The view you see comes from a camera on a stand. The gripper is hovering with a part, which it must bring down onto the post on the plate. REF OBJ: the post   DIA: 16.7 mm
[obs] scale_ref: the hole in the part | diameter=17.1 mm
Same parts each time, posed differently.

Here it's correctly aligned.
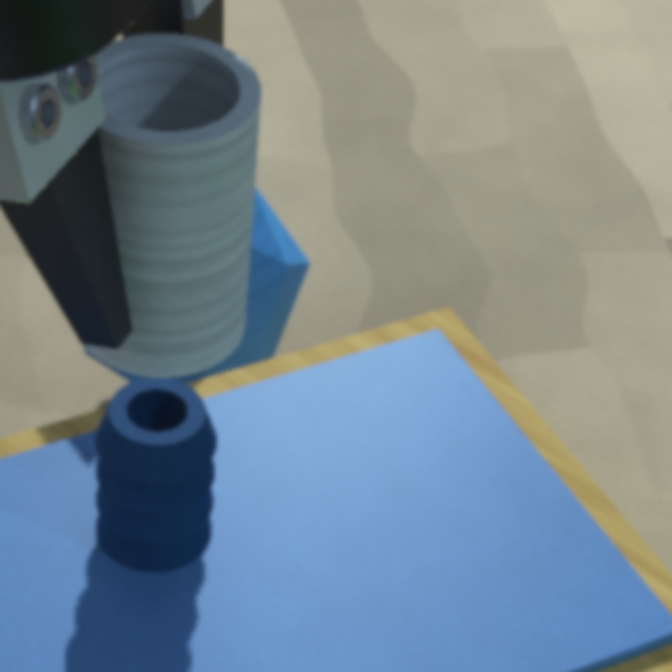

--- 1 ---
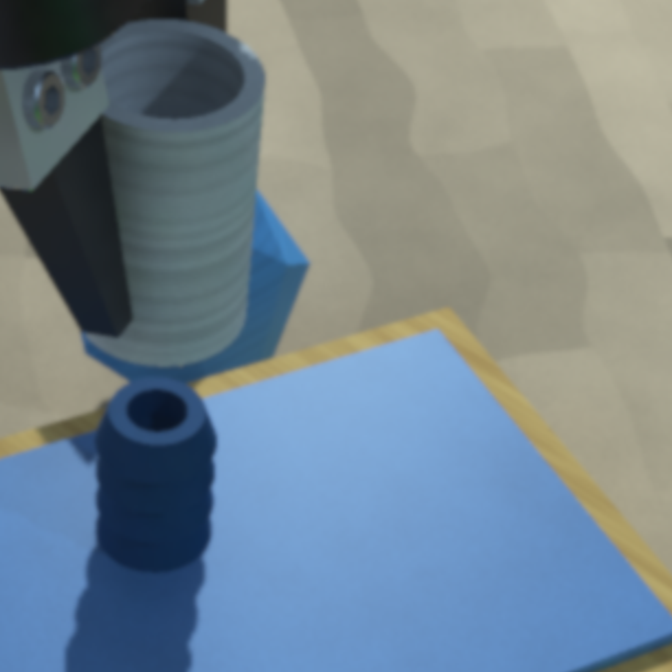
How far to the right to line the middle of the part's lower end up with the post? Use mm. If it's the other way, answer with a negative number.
0
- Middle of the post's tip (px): (157, 410)
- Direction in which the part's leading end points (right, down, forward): [-0.06, 0.67, 0.74]
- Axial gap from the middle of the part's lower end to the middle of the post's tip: 18 mm

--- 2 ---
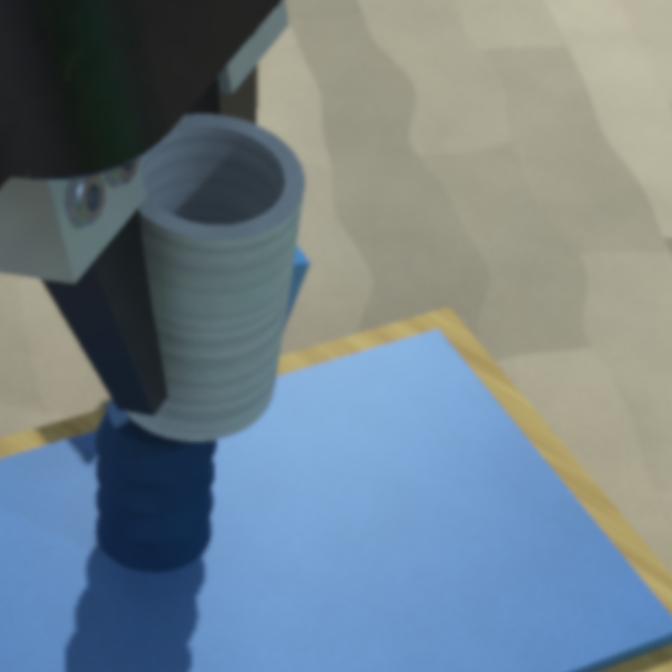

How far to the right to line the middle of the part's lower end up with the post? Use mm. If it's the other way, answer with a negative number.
-4
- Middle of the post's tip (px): (157, 410)
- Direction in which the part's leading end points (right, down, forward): [-0.09, 0.62, 0.78]
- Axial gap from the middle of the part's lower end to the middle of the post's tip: 6 mm

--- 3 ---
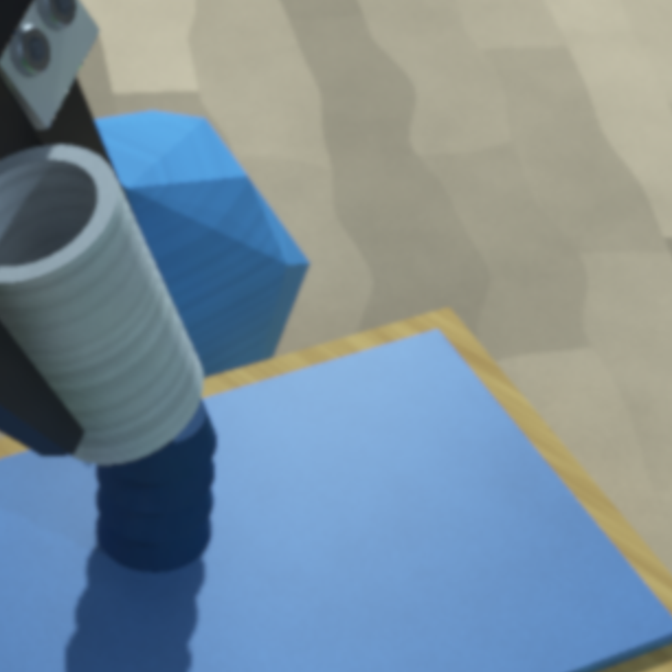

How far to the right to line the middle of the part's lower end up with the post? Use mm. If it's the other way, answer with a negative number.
4
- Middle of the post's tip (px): (157, 410)
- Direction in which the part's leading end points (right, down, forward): [0.27, 0.57, 0.77]
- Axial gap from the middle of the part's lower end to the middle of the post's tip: 4 mm

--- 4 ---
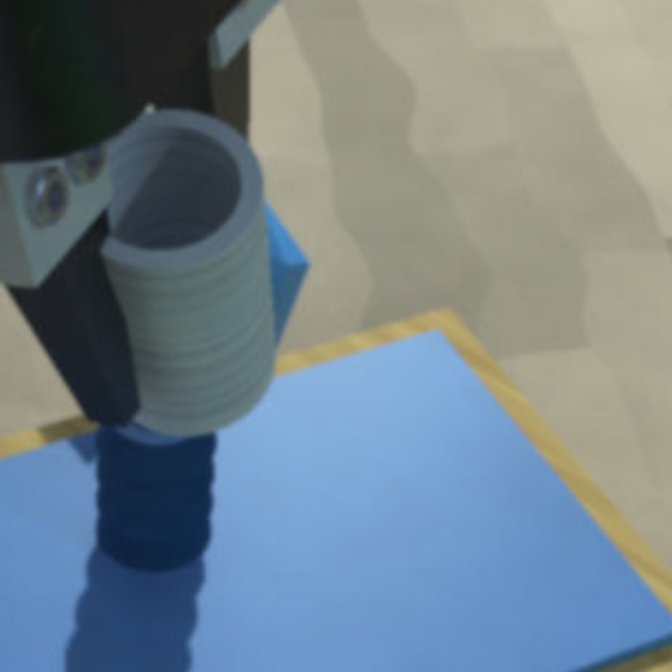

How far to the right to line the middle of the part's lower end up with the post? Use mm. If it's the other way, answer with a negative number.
-4
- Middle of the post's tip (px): (157, 410)
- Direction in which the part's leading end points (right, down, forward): [0.05, 0.48, 0.88]
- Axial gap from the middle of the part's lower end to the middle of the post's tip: 14 mm

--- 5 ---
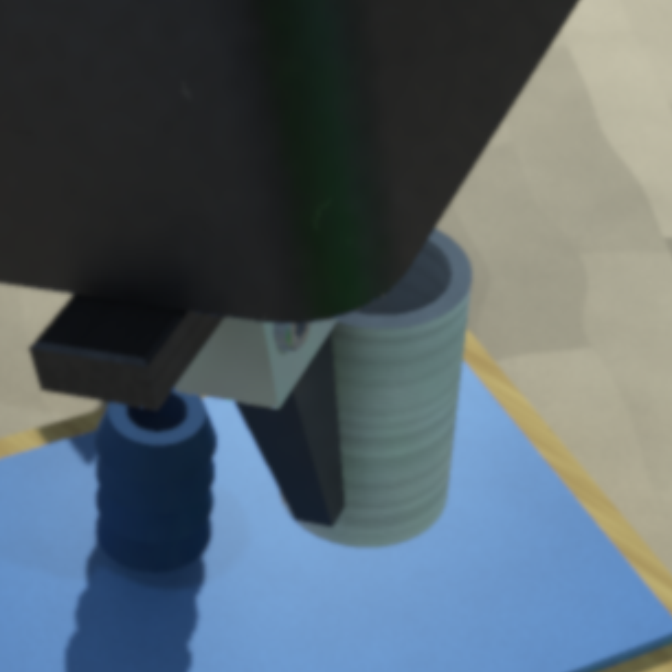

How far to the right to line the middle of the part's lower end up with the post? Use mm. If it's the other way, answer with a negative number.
-28
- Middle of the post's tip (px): (157, 410)
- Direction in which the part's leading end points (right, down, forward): [0.00, 0.71, 0.70]
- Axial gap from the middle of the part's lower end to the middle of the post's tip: 1 mm

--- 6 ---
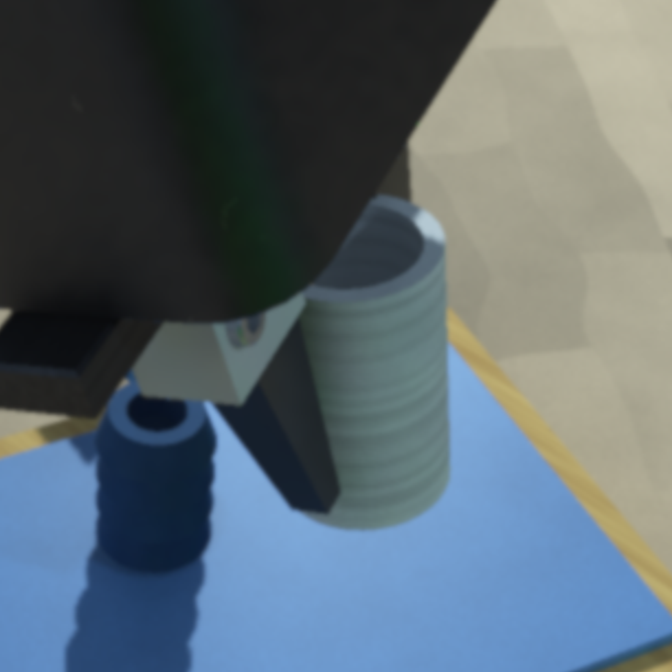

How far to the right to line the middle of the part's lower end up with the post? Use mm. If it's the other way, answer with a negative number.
-28
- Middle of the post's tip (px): (157, 410)
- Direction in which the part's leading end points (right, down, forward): [0.09, 0.74, 0.67]
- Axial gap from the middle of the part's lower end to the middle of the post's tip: 3 mm

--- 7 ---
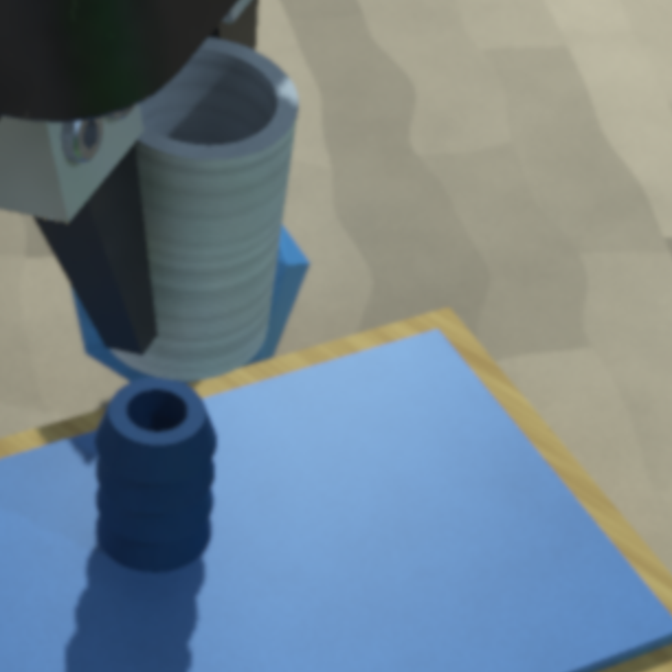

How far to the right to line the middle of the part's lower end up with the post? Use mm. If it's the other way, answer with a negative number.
-3
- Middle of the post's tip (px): (157, 410)
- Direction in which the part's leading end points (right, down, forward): [-0.09, 0.64, 0.77]
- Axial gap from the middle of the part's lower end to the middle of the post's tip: 17 mm
